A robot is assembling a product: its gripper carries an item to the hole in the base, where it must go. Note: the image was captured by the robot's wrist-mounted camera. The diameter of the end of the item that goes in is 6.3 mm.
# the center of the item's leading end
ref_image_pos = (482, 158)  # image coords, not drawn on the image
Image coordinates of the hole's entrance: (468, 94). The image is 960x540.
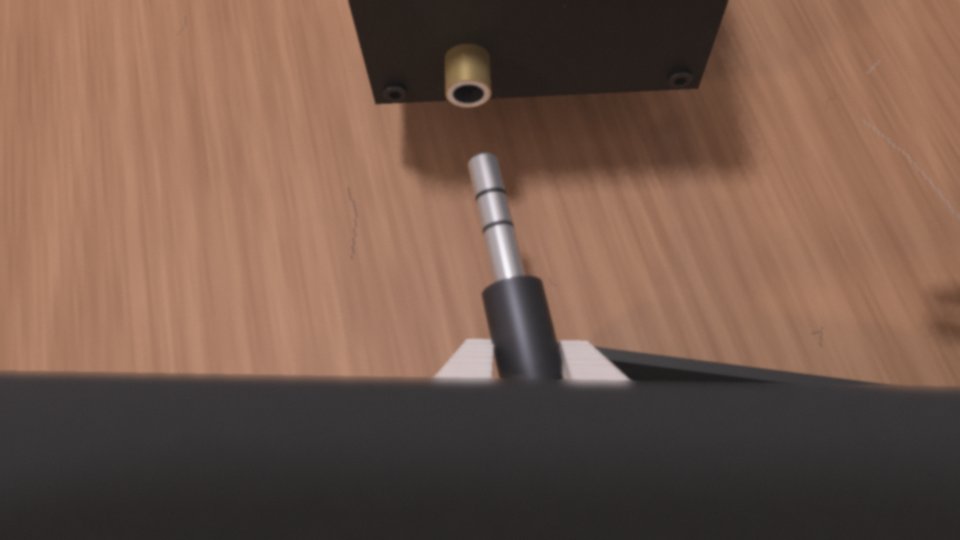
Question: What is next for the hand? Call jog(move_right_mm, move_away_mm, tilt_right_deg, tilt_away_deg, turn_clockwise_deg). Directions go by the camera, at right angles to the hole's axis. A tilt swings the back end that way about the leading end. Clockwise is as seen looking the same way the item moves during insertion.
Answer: jog(-2.4, -0.5, -9, 0, 0)
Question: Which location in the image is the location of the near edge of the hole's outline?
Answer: (467, 84)
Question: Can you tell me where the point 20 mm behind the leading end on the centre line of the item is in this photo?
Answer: (501, 243)
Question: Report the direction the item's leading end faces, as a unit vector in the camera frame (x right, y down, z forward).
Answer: [-0.19, -0.89, 0.40]
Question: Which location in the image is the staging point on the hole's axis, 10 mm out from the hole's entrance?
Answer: (469, 133)
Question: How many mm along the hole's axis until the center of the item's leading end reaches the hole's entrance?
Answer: 16.0 mm
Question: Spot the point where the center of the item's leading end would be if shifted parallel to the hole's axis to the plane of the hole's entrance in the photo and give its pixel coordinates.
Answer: (479, 95)
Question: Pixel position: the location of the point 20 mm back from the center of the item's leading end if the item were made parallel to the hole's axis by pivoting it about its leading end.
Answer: (485, 245)
